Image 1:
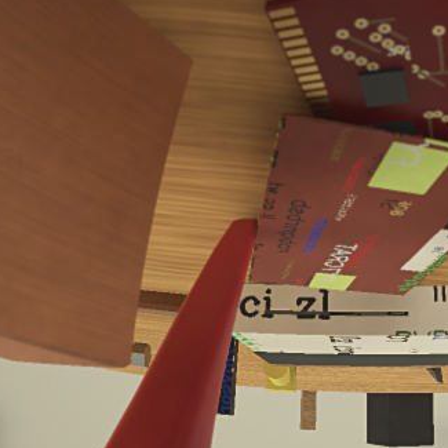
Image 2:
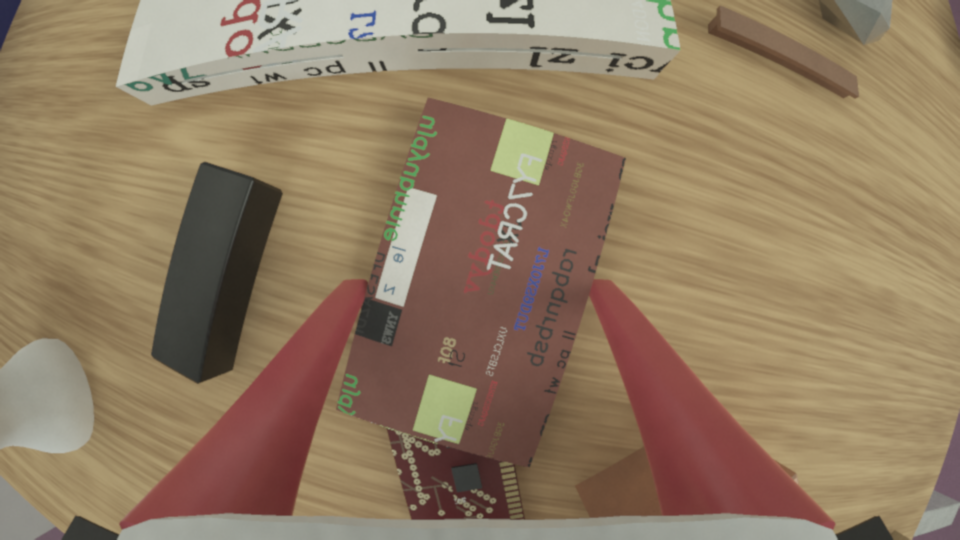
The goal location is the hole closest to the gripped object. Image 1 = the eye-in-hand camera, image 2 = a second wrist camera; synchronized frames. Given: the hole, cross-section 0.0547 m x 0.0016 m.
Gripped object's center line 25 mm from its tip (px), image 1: x=346, y=261
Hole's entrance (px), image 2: x=522, y=50
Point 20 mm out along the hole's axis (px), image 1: x=331, y=299
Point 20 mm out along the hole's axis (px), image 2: x=524, y=119
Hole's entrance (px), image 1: x=335, y=313
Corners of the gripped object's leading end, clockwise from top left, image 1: x=252, y=278, x=399, y=292, x=399, y=295, x=252, y=281
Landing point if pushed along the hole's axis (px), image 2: x=525, y=57
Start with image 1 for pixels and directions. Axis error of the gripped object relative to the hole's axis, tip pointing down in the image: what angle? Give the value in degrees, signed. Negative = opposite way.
1.5
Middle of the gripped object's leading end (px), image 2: x=528, y=125
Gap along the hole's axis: 20 mm
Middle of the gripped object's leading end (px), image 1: x=328, y=287
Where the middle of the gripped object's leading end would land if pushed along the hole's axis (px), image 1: x=332, y=303
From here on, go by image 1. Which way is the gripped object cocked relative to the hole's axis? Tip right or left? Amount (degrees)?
16.8° left
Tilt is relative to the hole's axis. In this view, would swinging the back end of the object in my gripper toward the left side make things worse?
No
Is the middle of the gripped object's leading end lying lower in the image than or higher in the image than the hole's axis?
Higher
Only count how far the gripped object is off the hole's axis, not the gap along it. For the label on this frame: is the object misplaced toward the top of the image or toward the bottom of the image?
Top
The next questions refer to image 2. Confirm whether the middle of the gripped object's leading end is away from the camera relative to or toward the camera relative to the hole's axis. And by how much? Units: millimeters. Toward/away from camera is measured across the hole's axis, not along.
4 mm away
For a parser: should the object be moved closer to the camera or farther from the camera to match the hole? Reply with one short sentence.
It should be moved closer to the camera.
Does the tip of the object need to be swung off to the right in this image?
No.
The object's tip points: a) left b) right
b
